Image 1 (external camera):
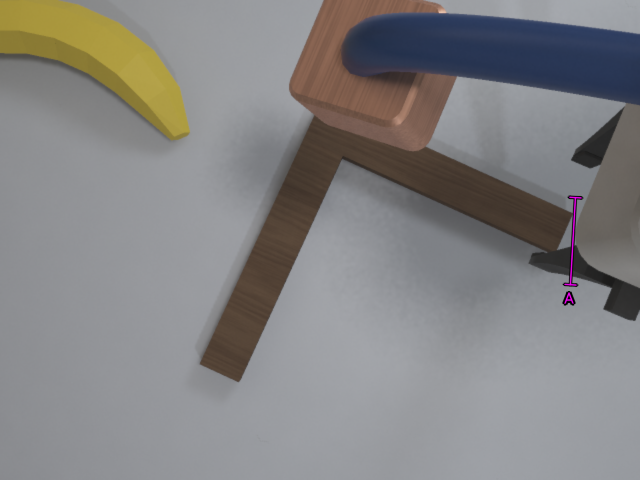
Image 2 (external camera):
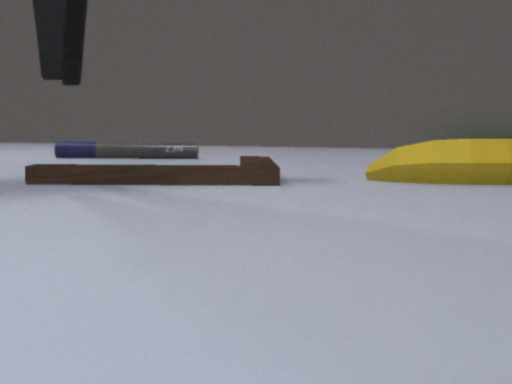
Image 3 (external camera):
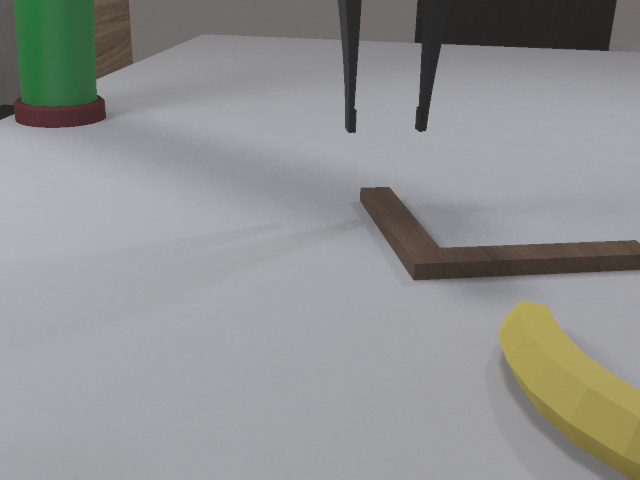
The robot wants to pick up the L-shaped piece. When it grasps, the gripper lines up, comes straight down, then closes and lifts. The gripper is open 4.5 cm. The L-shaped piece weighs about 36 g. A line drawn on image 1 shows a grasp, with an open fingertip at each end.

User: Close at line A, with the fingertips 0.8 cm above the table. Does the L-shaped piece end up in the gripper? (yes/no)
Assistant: no
